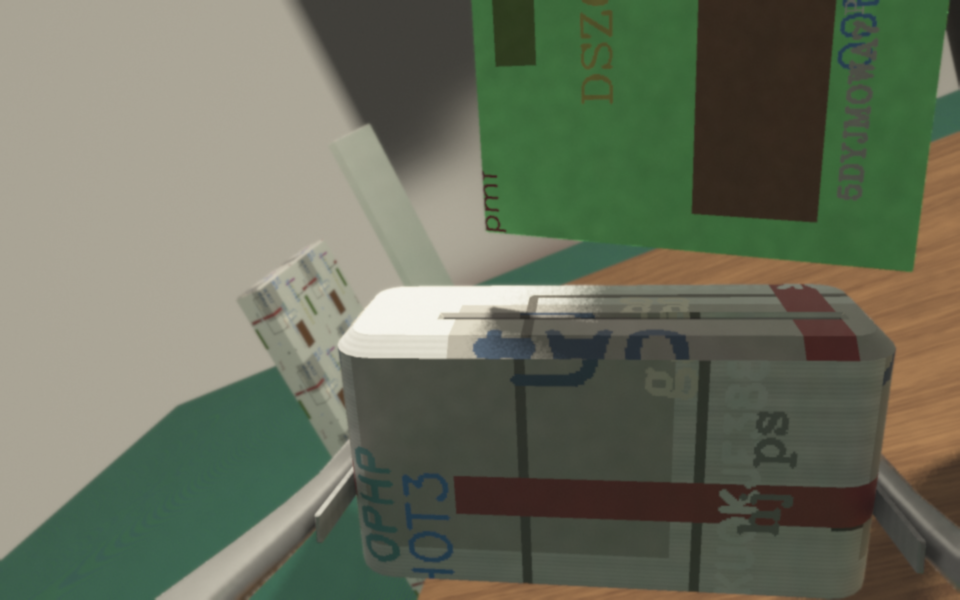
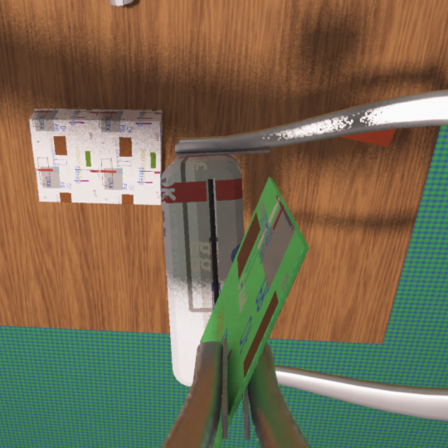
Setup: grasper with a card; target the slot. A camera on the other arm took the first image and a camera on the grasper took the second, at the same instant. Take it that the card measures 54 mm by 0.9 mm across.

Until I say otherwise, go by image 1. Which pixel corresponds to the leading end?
(669, 248)

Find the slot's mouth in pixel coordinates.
(634, 315)

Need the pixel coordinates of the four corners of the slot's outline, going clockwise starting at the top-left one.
(448, 313), (834, 313), (838, 317), (446, 318)

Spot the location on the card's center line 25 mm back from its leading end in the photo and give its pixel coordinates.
(673, 39)

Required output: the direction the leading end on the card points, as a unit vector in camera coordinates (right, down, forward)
[0.06, 0.94, 0.33]

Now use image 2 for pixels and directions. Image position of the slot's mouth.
(214, 265)

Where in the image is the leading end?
(234, 262)

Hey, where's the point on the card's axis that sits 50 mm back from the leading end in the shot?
(237, 320)

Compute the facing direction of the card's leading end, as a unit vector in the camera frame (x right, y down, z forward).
[0.16, -0.20, 0.97]

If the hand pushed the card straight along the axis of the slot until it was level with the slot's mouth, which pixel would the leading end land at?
(234, 253)

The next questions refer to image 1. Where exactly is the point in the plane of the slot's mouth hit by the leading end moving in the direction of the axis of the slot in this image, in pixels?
(666, 332)

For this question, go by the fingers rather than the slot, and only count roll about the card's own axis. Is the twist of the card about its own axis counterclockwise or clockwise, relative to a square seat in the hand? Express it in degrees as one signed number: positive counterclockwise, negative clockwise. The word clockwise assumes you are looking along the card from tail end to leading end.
-23.0

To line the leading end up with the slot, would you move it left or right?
left

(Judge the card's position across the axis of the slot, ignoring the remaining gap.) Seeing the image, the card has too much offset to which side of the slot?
The right

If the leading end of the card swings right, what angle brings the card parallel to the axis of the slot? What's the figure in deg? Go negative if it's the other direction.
-0.5

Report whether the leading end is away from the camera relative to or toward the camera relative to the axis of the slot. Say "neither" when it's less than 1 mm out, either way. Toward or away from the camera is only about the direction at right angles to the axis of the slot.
toward

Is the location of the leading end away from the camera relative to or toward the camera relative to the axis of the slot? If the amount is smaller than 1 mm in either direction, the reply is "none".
toward

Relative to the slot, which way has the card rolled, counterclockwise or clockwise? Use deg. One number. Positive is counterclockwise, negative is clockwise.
-24.3

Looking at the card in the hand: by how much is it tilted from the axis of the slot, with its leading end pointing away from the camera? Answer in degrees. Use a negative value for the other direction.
0.0

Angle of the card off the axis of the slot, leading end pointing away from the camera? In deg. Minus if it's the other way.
0.0
